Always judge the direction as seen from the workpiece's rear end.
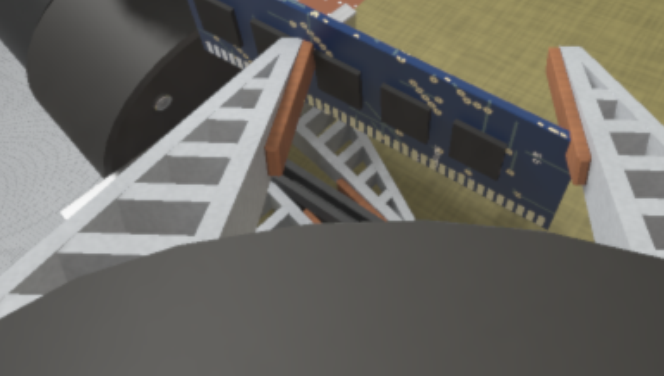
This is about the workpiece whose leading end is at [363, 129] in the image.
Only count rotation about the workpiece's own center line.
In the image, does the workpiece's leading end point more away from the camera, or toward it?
Away
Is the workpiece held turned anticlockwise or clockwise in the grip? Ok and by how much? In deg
Clockwise, 27°
